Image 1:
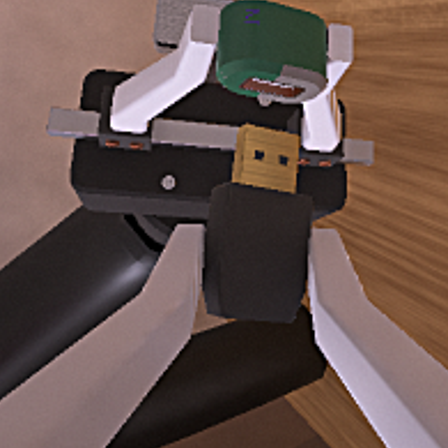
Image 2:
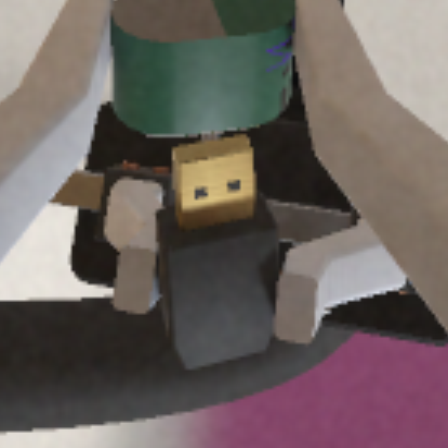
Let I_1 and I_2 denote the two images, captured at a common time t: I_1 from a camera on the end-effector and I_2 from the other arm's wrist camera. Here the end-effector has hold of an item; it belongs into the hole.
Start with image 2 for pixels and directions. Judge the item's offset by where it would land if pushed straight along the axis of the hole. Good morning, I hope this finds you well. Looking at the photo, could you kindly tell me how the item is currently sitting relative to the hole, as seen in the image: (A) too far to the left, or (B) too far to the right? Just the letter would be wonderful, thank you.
B

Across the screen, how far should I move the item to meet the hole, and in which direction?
1.9 mm to the left

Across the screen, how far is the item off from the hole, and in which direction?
1.9 mm to the right

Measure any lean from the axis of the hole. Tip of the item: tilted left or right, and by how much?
Left by 4°

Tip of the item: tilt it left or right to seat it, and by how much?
Right by 4°

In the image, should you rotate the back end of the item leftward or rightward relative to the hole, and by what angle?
Leftward, 4°

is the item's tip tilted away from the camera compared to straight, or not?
yes

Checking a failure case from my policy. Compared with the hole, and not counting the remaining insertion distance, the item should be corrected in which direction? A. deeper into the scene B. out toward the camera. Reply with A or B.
B

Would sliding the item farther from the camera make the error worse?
Yes

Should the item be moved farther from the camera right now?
No
